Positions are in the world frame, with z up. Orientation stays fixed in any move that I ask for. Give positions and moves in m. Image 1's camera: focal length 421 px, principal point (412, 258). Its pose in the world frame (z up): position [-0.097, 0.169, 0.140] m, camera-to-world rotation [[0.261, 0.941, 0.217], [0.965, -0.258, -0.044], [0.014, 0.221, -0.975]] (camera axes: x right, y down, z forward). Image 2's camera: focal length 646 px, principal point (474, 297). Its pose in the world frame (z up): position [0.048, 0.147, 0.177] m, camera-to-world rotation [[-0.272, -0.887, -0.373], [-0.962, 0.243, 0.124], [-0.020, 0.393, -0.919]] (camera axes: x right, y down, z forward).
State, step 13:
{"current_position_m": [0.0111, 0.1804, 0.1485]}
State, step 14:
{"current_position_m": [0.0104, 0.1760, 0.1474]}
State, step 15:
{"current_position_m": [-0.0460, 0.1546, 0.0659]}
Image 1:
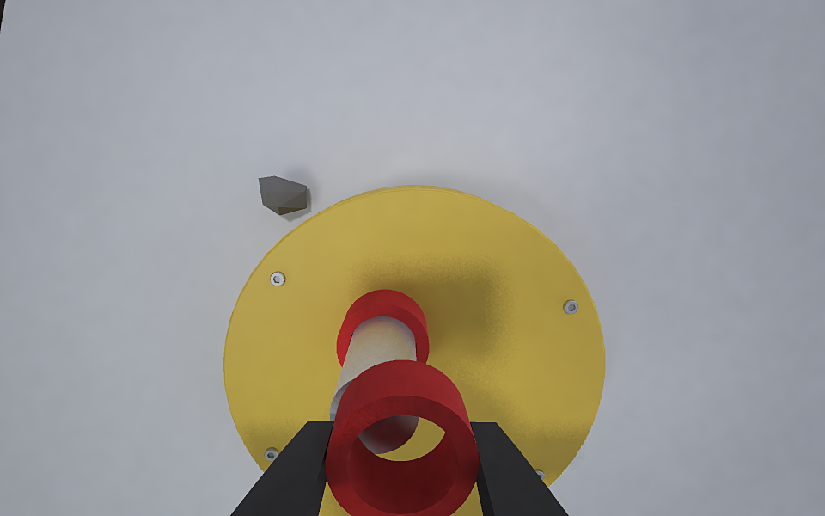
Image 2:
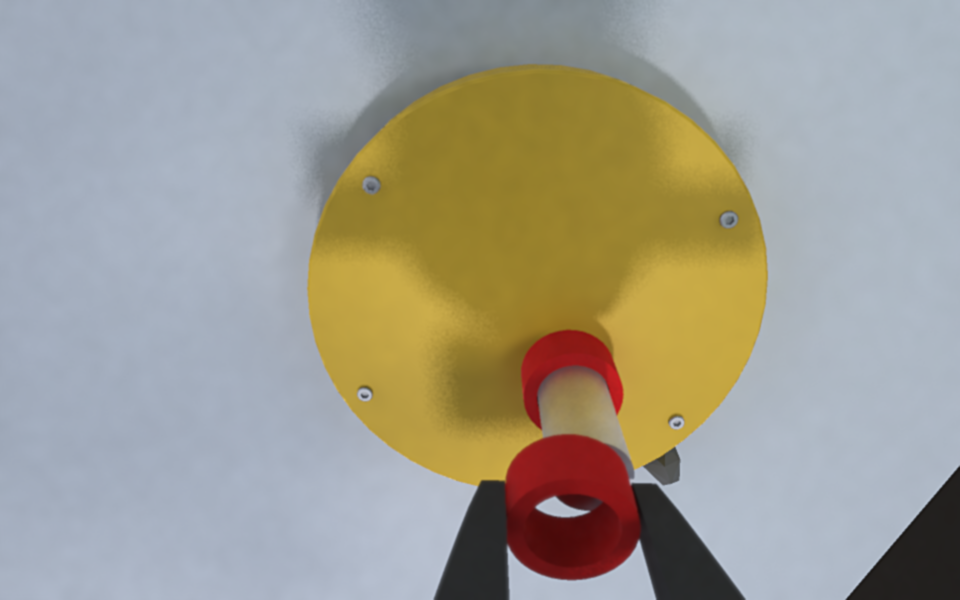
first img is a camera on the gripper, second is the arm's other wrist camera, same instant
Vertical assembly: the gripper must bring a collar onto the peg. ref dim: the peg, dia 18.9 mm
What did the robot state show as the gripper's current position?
[-0.0460, 0.1546, 0.0659]
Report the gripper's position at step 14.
[0.0104, 0.1760, 0.1474]
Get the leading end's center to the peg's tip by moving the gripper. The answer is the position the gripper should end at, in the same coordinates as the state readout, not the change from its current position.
[-0.0474, 0.1490, 0.0641]
